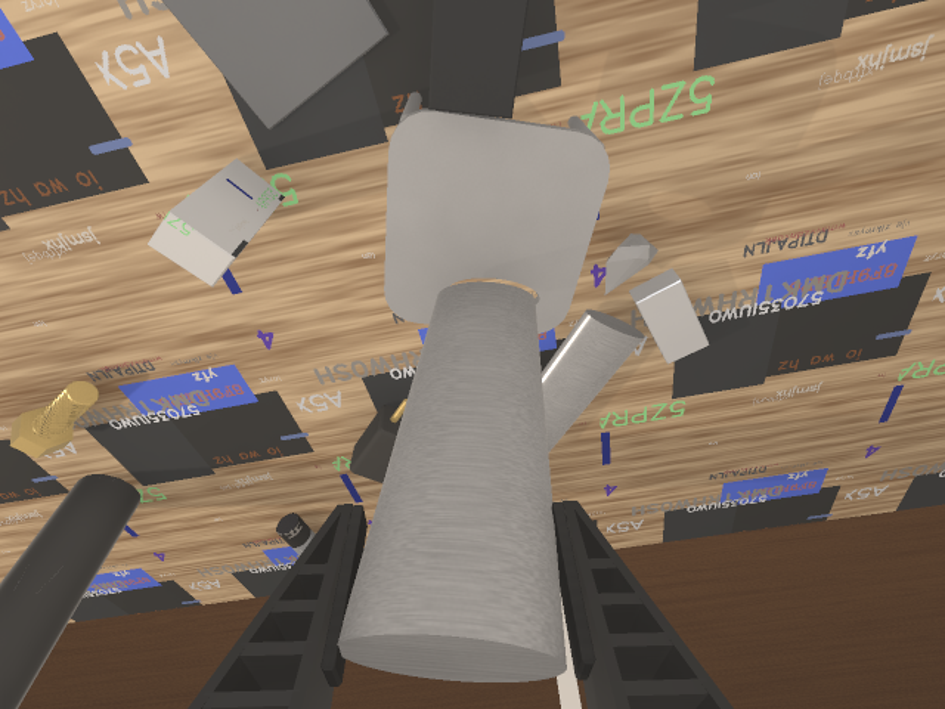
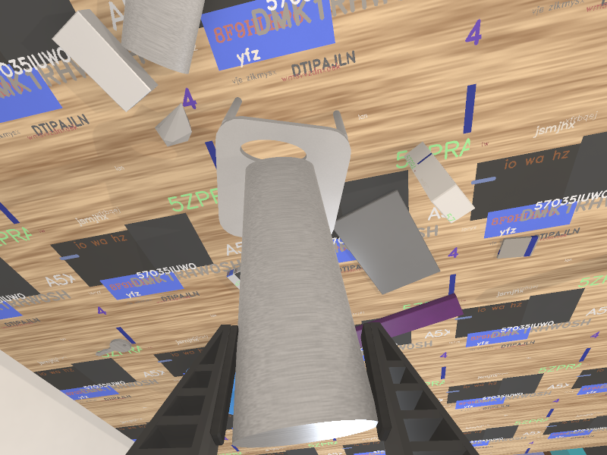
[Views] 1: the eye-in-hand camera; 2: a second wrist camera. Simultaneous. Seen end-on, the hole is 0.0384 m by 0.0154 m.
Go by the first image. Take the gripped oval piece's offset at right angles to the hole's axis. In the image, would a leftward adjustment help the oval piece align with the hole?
No
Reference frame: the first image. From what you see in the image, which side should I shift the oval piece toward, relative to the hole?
The right
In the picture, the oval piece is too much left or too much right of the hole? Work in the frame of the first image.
Too much left
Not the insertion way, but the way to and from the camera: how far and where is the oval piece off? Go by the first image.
5 mm too close to the camera
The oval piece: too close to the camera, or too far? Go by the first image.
Too close
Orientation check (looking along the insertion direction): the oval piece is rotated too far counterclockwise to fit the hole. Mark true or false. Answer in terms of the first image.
True
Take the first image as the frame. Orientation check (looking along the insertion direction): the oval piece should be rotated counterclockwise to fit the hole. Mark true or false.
False
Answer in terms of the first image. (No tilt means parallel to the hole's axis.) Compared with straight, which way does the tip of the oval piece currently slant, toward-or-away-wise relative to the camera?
Away from the camera
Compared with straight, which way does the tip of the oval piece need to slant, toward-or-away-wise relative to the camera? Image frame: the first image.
Toward the camera
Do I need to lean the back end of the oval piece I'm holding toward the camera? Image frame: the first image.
No.
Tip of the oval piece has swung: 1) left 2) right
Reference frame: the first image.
2
